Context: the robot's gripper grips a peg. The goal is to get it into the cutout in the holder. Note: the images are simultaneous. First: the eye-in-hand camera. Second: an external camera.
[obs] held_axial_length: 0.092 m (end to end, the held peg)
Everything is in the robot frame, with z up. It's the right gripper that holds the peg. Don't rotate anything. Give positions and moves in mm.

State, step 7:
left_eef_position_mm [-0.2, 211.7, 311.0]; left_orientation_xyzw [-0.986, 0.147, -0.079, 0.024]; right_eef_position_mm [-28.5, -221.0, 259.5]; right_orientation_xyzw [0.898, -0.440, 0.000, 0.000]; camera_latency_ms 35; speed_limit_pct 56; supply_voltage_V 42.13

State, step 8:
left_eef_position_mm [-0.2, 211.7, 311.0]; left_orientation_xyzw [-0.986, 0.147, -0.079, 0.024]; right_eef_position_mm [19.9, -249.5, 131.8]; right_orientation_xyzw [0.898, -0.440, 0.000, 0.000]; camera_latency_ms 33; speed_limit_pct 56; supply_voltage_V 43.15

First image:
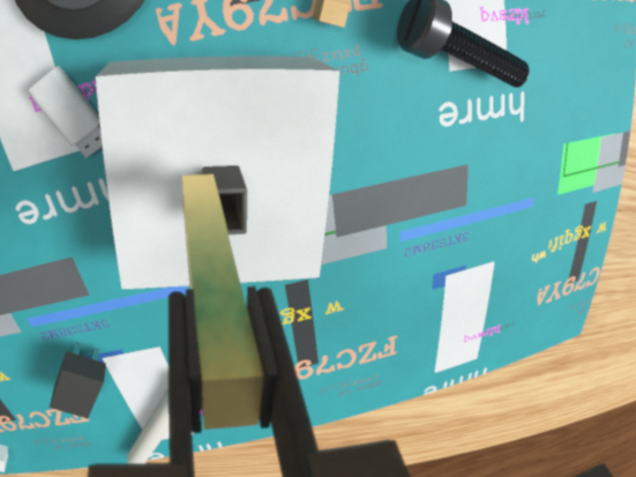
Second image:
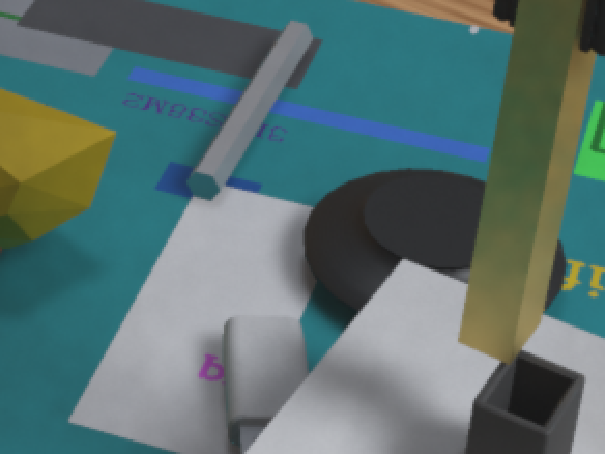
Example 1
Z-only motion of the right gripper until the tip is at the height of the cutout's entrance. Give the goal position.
[19.9, -249.5, 129.8]
